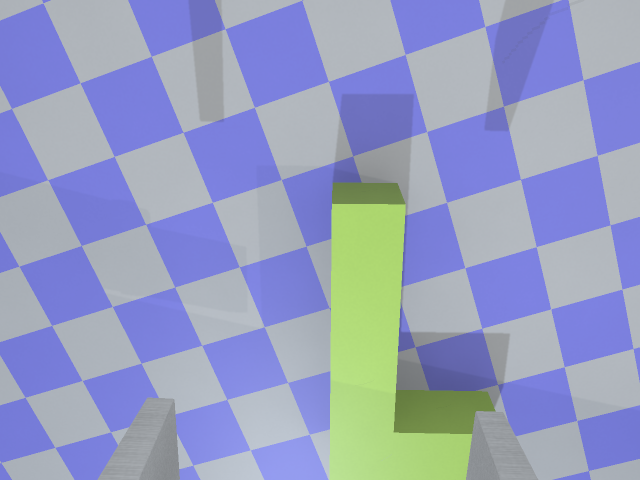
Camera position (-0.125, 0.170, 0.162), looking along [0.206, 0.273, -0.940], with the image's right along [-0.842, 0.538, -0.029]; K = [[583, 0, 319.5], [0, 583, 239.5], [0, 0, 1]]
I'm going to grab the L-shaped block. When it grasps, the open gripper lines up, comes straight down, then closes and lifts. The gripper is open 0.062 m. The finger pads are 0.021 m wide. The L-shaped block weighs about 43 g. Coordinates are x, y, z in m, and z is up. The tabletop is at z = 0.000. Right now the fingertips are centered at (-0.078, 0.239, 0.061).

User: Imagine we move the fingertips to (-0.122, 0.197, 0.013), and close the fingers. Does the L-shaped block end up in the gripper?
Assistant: No.

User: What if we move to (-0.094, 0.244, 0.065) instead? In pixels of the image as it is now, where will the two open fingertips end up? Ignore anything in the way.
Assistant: (248, 438) and (558, 451)

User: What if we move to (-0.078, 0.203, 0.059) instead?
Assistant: (67, 306) and (381, 318)
